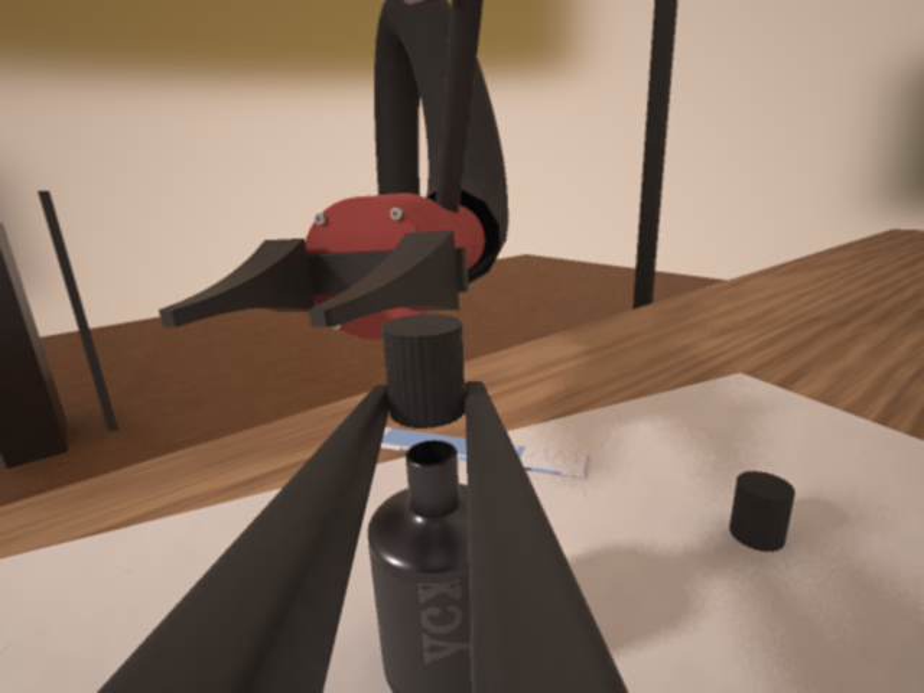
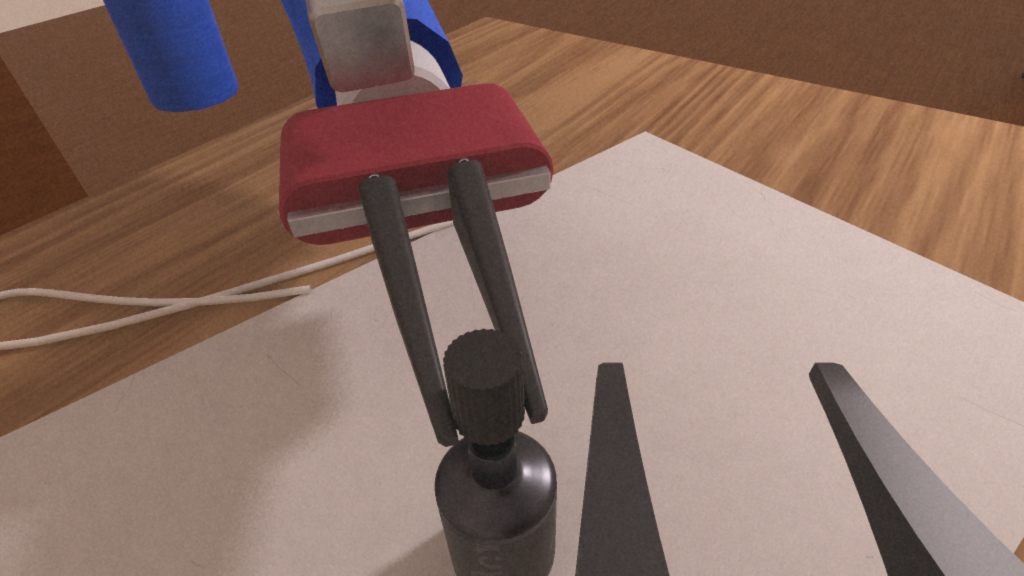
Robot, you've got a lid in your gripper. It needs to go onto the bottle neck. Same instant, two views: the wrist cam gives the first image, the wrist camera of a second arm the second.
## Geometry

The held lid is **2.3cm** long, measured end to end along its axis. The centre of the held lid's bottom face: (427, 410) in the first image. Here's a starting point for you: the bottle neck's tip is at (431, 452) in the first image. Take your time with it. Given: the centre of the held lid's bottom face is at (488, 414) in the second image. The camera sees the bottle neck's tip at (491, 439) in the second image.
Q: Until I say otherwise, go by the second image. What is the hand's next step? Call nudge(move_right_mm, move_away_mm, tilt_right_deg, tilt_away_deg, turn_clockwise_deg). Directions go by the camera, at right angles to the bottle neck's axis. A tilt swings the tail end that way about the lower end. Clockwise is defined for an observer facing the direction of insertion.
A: nudge(-0.2, 0.0, 0, 0, 0)

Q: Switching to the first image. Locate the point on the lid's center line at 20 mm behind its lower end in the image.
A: (422, 335)

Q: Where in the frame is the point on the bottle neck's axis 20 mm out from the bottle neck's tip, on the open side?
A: (426, 381)

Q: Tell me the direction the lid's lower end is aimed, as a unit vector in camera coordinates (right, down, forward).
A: [0.04, 0.95, 0.32]

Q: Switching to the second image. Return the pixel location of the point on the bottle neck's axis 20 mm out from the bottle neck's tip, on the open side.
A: (486, 395)

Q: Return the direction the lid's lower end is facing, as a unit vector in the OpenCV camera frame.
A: [0.04, 0.74, 0.67]

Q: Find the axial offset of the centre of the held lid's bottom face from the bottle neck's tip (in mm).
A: 12.0 mm

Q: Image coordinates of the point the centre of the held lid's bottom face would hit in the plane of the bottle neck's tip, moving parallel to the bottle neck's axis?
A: (491, 439)

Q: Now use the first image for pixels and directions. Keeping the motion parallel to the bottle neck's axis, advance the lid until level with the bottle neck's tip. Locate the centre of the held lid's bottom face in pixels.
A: (430, 452)
